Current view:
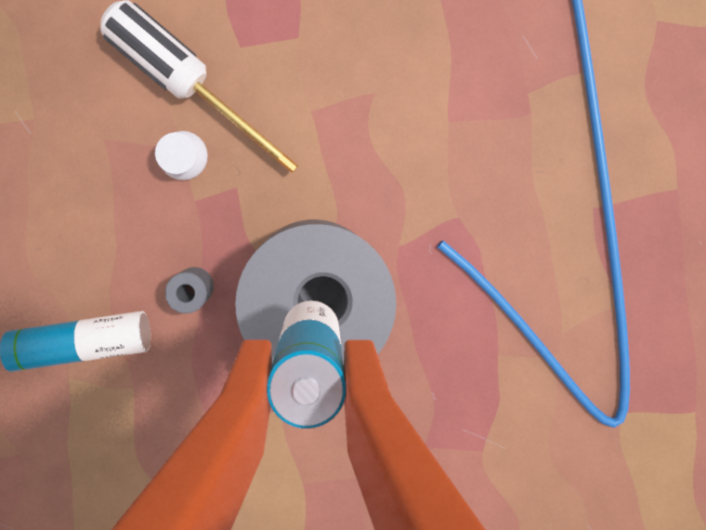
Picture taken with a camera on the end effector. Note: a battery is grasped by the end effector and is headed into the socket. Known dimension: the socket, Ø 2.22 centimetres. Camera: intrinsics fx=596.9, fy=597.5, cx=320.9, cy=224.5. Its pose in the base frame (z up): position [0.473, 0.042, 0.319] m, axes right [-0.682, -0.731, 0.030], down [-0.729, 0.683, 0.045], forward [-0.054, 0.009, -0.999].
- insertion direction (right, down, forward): [-0.03, -0.05, 1.00]

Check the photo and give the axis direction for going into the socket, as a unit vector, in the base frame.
[0.00, 0.00, -1.00]

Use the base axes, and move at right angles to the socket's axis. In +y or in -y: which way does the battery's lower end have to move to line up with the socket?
-y
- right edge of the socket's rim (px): (348, 301)
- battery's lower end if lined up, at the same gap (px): (326, 318)
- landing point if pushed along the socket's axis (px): (310, 310)

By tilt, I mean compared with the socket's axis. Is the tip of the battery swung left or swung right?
It's swung right.

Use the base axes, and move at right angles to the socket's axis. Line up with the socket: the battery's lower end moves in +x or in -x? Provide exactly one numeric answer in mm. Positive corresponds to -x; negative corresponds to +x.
1.1
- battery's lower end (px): (311, 328)

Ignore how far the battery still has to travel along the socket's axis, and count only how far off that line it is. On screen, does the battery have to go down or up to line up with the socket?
Up

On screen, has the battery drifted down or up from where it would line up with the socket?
Down

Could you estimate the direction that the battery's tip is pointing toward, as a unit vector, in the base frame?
[-0.01, -0.03, -1.00]
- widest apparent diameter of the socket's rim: 51 px
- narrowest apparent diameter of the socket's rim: 50 px

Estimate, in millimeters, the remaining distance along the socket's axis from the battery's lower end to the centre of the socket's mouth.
Can't tell exactly when looking along the axis: probably 13 to 40 mm. A side view would settle it.
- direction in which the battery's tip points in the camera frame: [0.00, -0.06, 1.00]
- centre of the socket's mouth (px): (323, 301)
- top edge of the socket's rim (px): (323, 276)

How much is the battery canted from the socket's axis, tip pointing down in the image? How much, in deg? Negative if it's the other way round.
-1
